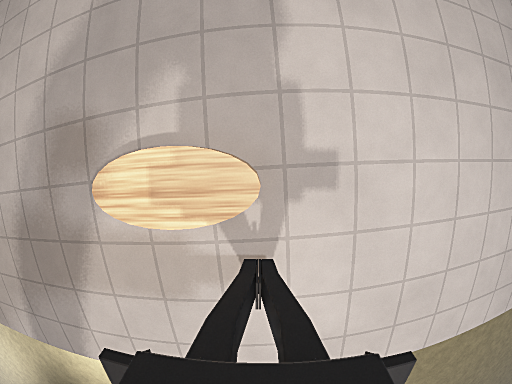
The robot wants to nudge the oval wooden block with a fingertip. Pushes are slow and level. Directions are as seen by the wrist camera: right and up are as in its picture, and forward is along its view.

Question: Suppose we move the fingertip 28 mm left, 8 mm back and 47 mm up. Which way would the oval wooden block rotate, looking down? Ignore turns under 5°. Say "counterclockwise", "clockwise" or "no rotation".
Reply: counterclockwise
